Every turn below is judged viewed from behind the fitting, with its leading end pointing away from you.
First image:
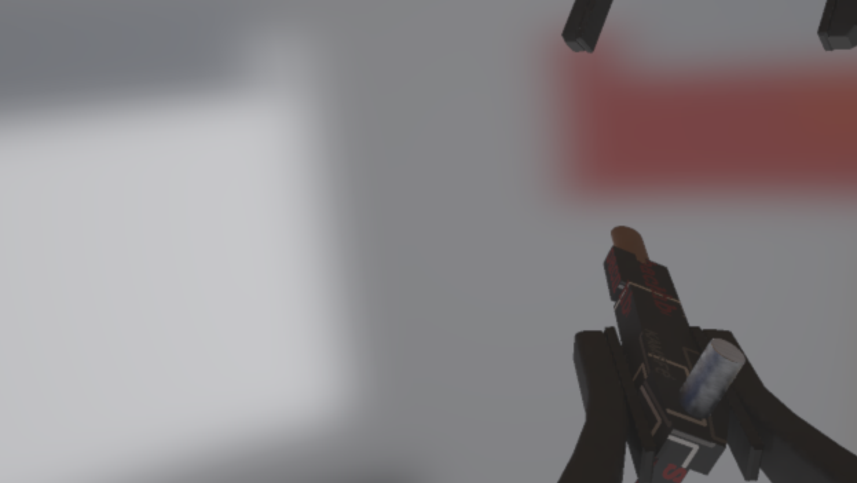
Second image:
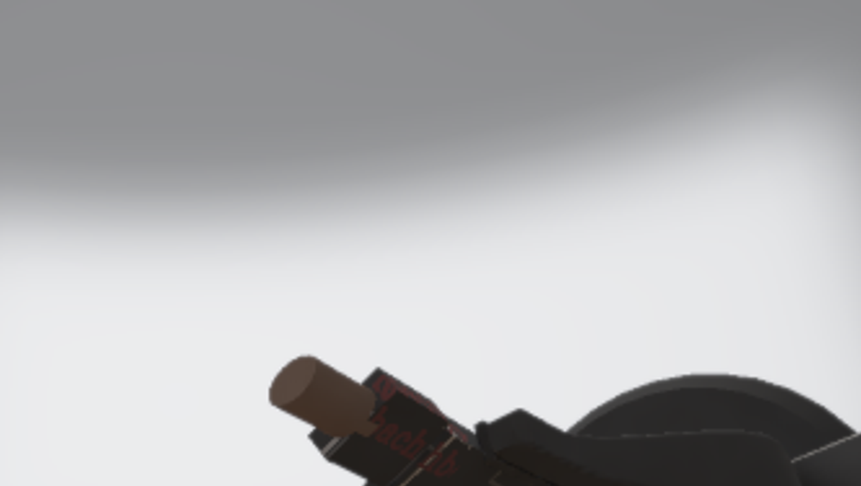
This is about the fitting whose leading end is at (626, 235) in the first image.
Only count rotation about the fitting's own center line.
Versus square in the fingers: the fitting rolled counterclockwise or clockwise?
Clockwise
